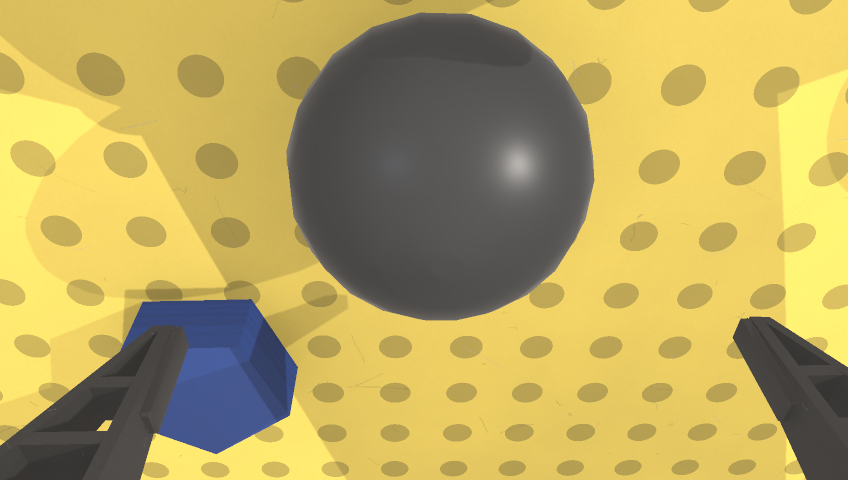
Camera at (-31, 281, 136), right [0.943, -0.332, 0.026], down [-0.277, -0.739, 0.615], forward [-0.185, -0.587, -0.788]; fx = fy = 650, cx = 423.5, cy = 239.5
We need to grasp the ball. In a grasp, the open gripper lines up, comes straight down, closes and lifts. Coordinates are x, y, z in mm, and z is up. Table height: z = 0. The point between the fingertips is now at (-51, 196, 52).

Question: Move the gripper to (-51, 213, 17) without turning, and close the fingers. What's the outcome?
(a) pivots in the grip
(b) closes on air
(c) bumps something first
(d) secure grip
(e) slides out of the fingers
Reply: d
